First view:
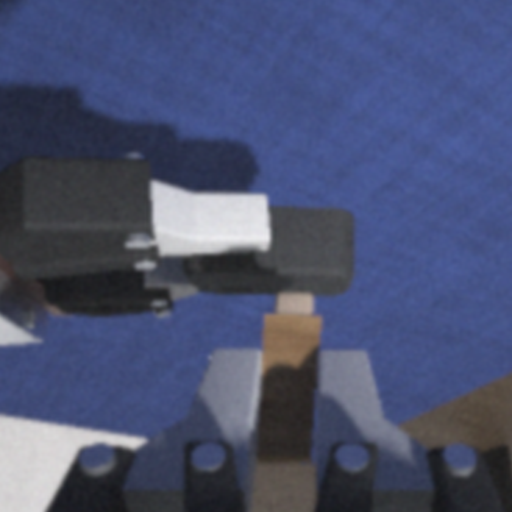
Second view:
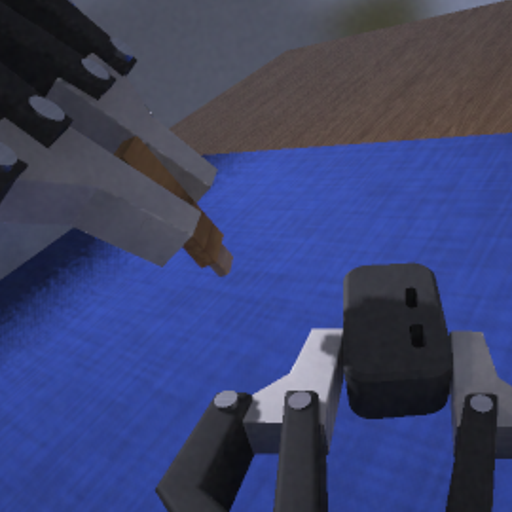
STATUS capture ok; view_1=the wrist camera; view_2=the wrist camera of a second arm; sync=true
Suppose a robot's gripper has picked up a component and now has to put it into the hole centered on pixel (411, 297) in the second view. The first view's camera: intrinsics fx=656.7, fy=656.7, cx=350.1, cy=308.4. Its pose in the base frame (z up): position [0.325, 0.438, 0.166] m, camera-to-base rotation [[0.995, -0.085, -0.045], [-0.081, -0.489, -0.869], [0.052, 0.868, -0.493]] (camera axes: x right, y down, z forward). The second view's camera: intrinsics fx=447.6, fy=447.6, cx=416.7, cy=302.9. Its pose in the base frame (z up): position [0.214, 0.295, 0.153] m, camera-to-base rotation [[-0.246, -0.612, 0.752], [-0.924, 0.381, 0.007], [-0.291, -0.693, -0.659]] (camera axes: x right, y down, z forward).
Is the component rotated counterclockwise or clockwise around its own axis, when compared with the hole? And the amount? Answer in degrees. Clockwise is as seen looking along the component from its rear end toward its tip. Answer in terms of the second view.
Counterclockwise, 1 degree
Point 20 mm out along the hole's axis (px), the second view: (413, 232)
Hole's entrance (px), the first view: (289, 290)
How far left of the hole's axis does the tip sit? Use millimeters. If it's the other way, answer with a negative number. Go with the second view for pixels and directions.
43
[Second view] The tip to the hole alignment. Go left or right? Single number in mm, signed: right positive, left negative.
43
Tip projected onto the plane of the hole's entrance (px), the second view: (238, 302)
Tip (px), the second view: (226, 266)
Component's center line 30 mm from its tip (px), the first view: (284, 452)
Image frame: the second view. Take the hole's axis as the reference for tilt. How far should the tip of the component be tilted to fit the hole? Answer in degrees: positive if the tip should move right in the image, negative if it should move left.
-20°
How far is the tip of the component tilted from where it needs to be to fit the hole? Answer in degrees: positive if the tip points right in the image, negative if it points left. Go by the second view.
+20°
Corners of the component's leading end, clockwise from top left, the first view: (275, 292), (313, 293), (313, 302), (275, 300)
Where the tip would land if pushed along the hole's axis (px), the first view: (295, 238)
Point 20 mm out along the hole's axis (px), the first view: (287, 368)
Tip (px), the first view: (294, 297)
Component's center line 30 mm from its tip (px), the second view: (128, 155)
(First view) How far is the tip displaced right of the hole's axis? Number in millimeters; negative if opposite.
1
